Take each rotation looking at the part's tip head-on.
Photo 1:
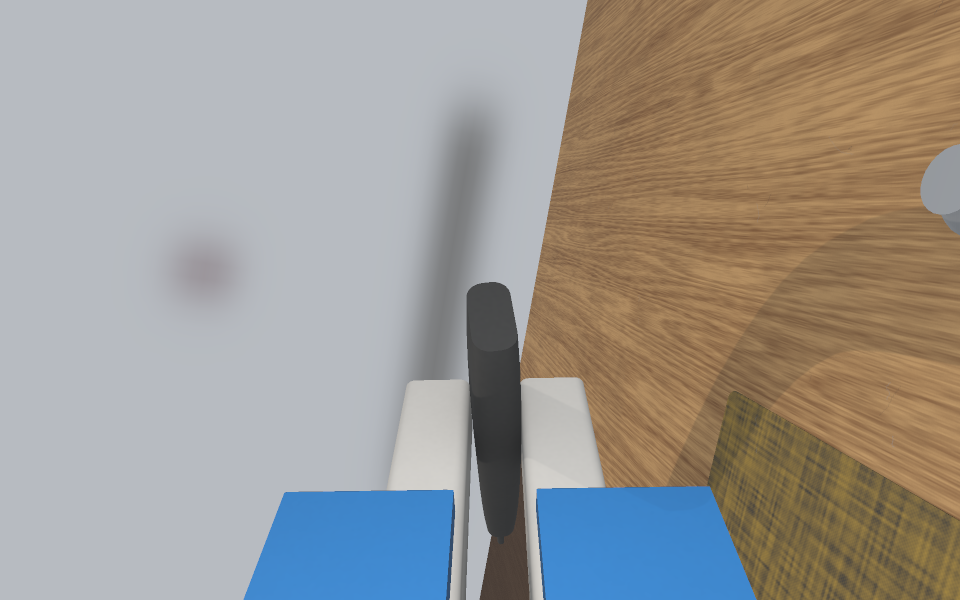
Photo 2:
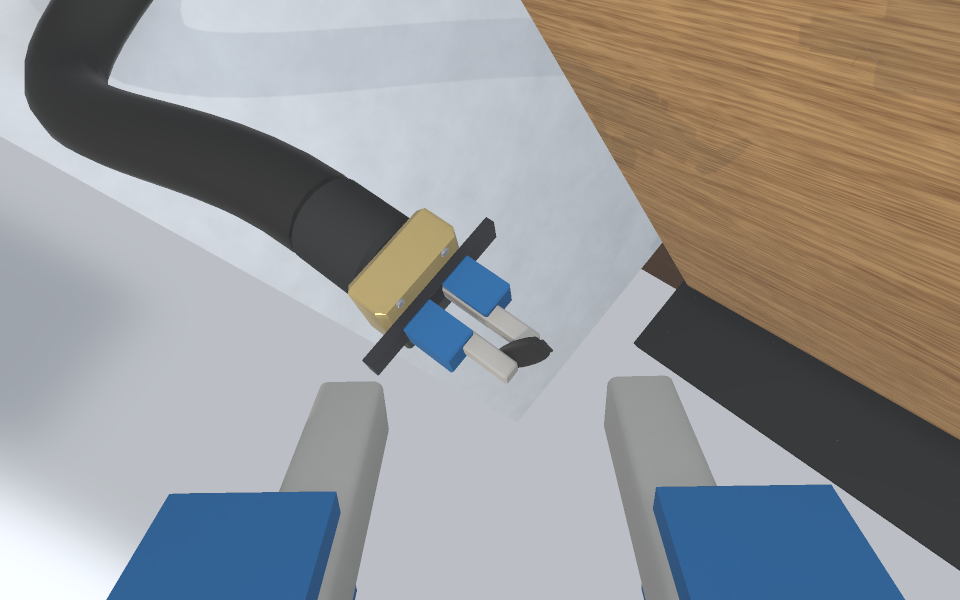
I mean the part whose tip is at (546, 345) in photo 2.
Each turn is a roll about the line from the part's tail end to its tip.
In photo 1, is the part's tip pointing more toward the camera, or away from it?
away

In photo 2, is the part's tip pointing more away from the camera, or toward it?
toward

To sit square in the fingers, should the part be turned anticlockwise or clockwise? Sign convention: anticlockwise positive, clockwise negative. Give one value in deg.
6
